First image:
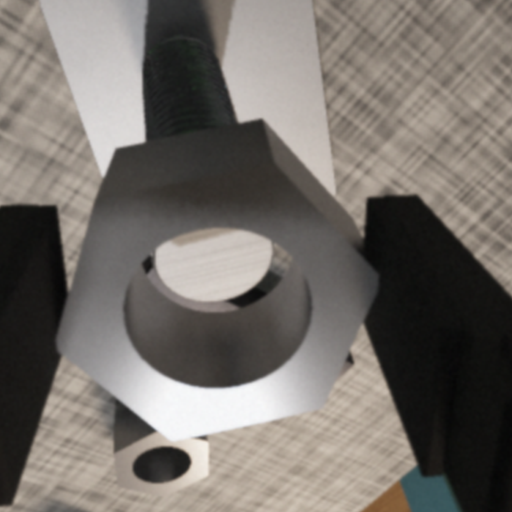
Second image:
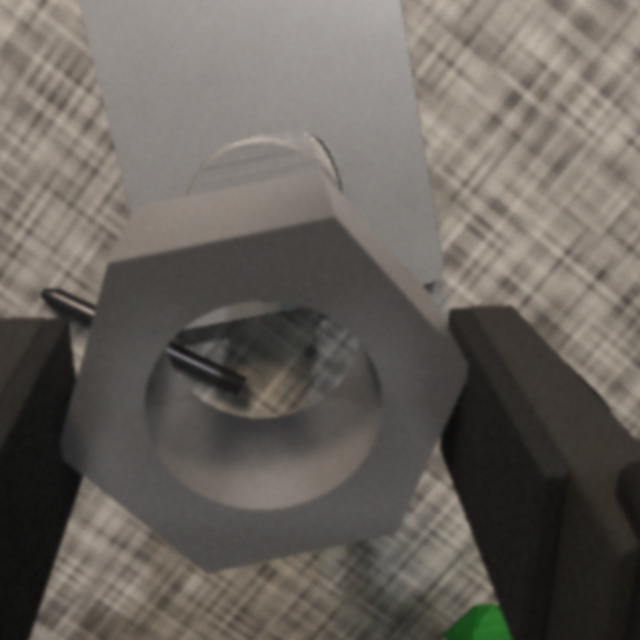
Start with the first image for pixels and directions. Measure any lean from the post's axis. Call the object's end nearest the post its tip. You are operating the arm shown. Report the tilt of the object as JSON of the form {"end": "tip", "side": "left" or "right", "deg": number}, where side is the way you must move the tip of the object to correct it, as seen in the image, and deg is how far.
{"end": "tip", "side": "left", "deg": 4}
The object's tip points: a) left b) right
b
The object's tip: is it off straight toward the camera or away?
Away, by 11°.
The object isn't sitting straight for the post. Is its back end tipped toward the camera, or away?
Toward
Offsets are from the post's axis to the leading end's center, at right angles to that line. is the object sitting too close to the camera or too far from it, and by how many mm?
too close to the camera, 12.6 mm
